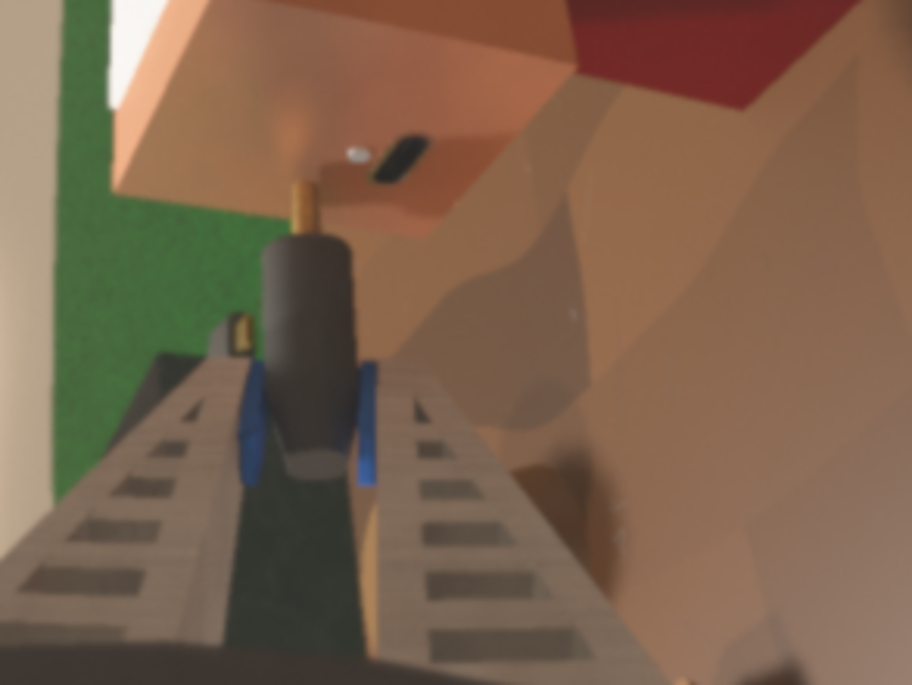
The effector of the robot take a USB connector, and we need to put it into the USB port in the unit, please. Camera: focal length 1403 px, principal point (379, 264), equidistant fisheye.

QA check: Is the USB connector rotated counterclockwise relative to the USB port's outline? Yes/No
Yes
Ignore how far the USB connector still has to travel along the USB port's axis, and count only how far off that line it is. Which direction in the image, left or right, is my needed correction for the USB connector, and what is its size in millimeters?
Right, 9.3 mm
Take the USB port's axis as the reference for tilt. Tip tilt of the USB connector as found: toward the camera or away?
As found, the tip is tilted 3.3° toward the camera.
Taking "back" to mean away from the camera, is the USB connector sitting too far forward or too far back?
too far back
